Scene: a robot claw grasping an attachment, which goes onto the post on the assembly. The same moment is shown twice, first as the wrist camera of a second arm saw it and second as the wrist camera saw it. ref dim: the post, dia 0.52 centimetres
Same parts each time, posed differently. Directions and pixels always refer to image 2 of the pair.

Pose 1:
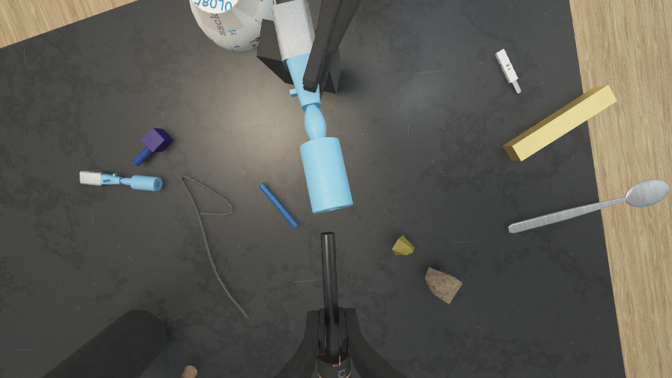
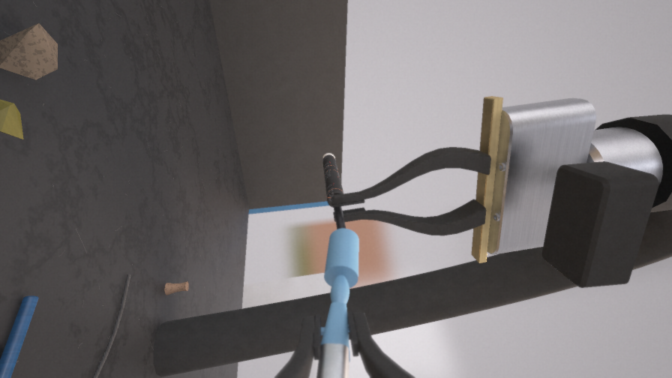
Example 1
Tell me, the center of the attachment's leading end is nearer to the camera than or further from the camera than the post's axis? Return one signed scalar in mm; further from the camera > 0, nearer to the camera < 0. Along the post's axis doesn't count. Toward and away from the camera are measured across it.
-2
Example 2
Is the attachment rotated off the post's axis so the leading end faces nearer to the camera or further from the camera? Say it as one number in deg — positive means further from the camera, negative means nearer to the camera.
-8.5
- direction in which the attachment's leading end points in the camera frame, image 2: [0.08, -0.53, 0.84]

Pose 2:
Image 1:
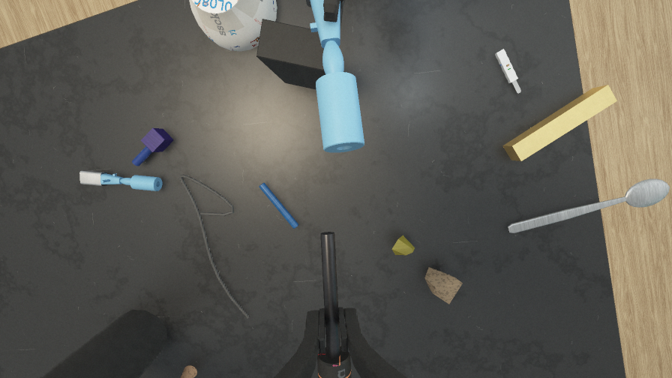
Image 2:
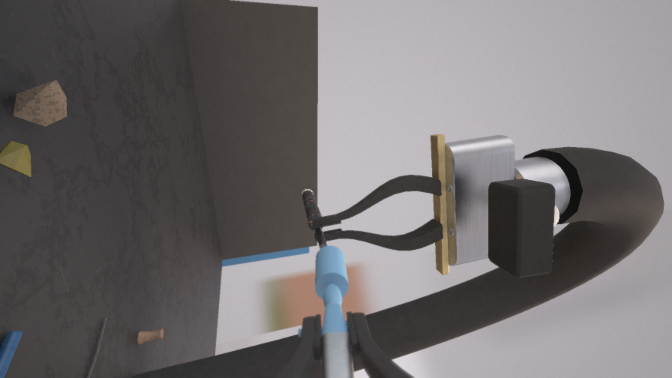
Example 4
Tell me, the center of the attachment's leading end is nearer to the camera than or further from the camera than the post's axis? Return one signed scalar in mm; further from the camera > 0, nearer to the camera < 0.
-7
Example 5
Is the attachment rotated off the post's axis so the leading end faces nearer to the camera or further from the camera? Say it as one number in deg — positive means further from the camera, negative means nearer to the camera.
-2.8
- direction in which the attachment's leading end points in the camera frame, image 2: [-0.06, -0.30, 0.95]

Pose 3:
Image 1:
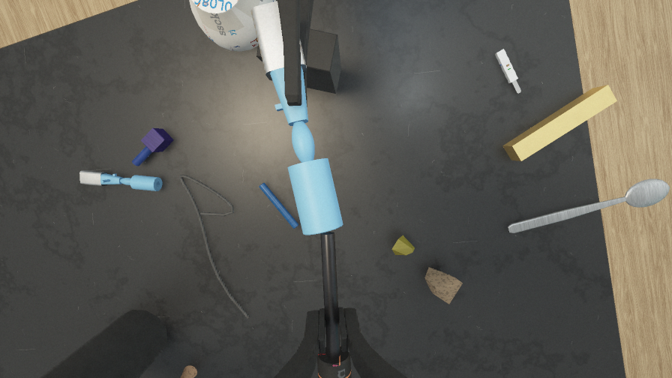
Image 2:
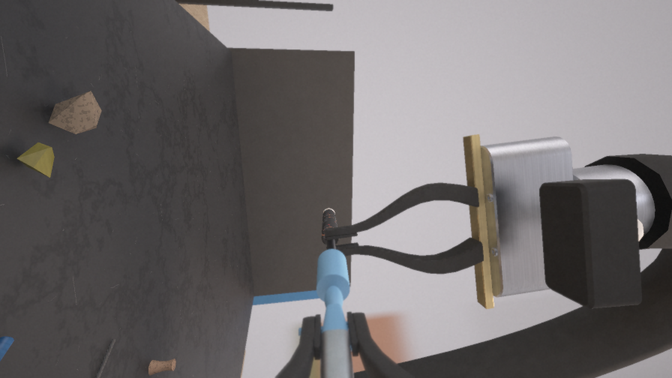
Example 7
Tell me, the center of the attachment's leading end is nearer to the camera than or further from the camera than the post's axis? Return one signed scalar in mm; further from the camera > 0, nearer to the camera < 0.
1
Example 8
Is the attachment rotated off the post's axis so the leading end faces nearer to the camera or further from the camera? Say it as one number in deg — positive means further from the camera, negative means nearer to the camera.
-10.1
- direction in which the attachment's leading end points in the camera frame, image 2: [-0.04, -0.25, 0.97]

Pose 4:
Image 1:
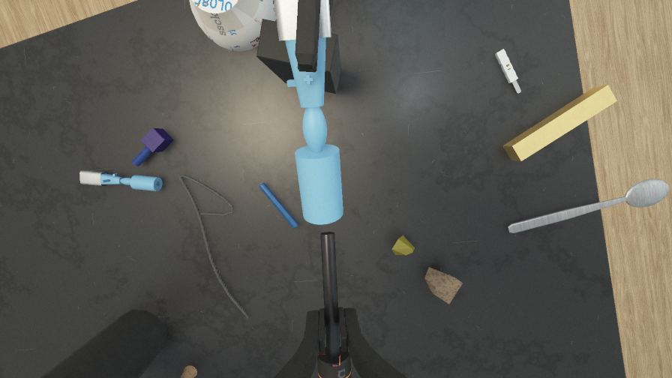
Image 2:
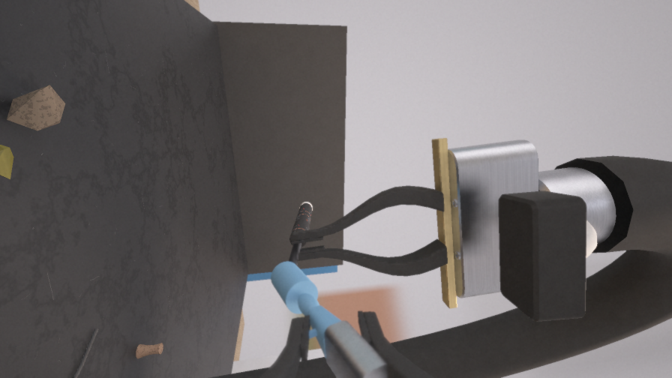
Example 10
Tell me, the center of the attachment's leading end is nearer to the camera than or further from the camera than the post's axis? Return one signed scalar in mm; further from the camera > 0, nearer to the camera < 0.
2
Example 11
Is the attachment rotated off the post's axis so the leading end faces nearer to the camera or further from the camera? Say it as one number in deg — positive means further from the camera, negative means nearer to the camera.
7.6
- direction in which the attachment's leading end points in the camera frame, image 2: [-0.46, -0.13, 0.88]

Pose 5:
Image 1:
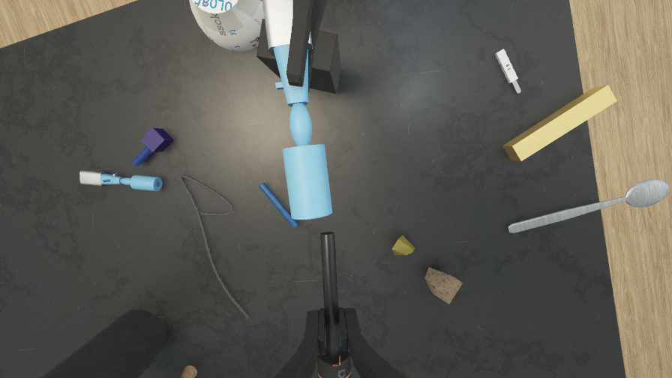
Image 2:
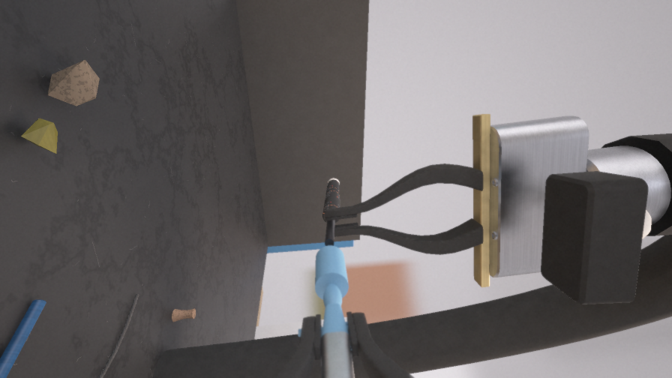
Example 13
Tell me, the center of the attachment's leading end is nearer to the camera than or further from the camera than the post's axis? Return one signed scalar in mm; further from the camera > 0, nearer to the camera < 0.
5
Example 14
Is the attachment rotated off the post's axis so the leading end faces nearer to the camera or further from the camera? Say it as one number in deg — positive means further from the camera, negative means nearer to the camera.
-3.3
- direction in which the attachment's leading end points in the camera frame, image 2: [-0.06, -0.30, 0.95]

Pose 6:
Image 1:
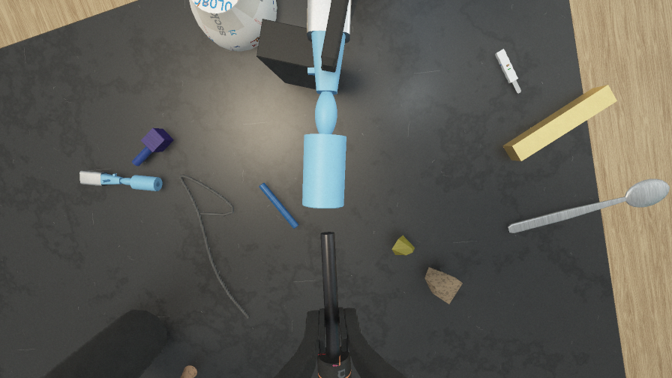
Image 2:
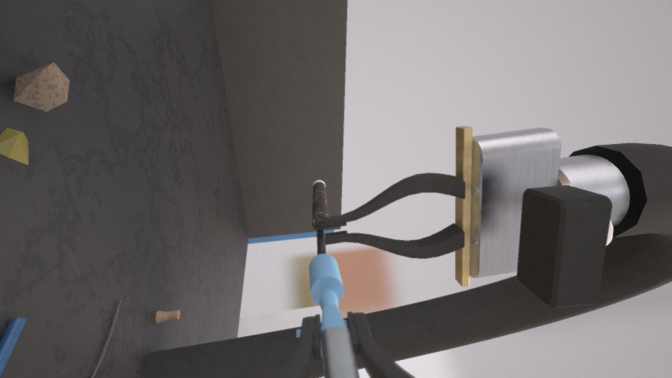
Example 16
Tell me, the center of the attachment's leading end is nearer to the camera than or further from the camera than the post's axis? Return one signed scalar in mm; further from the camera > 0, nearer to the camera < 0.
1
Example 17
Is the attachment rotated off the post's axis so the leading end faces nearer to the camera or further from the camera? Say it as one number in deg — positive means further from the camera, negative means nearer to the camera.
5.1
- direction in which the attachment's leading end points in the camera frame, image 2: [-0.11, -0.19, 0.97]
